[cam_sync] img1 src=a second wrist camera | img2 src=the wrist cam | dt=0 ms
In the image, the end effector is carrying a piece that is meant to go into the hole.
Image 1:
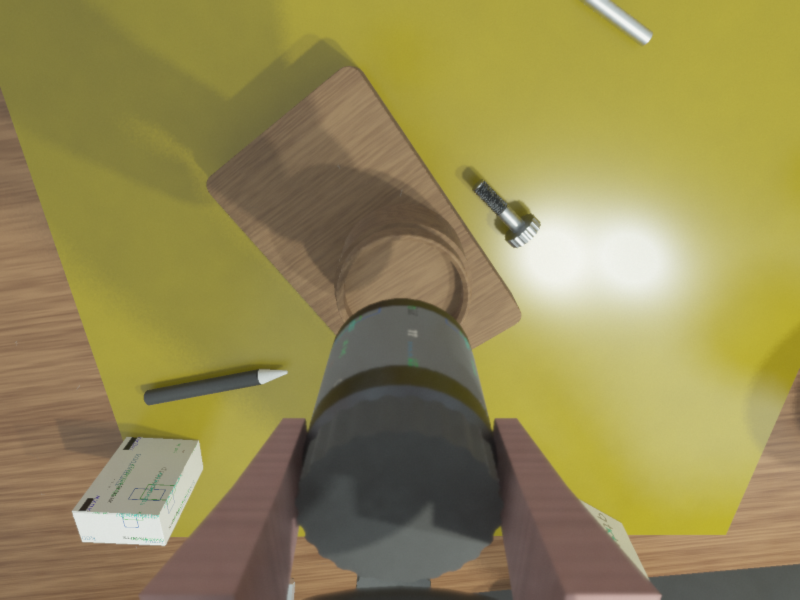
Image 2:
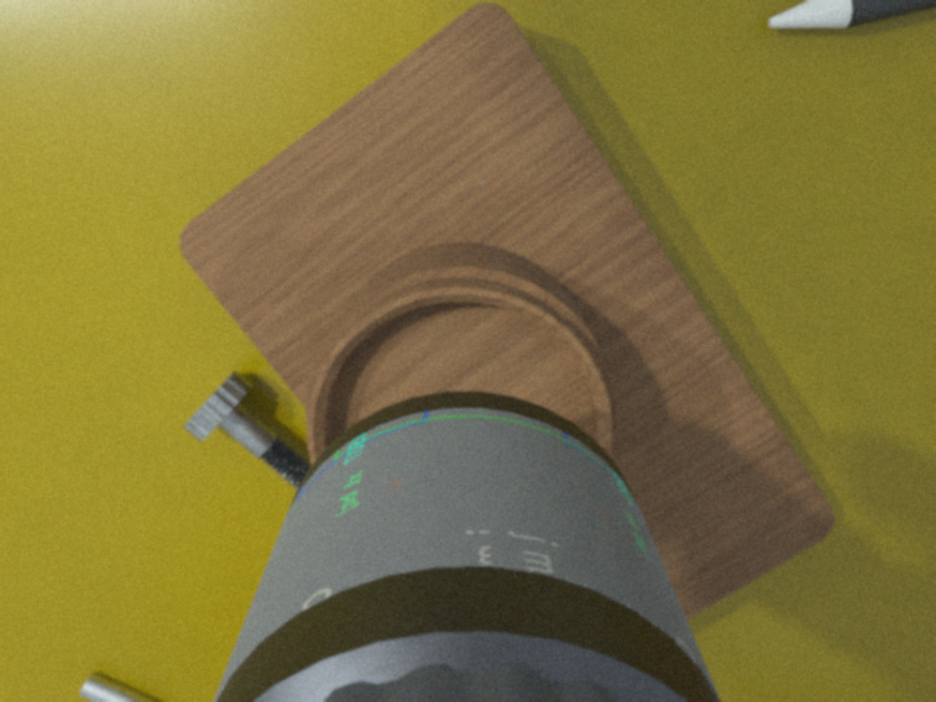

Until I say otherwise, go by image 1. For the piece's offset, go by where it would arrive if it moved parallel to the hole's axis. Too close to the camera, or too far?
Too far.
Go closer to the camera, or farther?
Closer.
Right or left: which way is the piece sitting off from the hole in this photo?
left
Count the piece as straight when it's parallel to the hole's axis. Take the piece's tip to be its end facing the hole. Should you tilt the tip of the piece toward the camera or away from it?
toward
